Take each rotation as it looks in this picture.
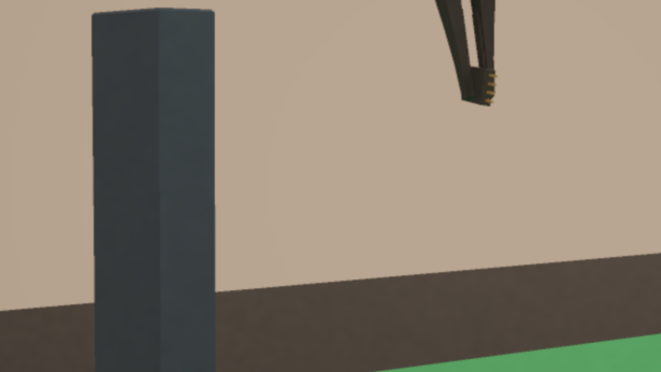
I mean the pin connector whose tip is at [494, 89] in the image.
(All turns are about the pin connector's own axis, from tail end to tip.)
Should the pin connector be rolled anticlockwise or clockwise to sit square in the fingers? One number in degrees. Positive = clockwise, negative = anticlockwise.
-7
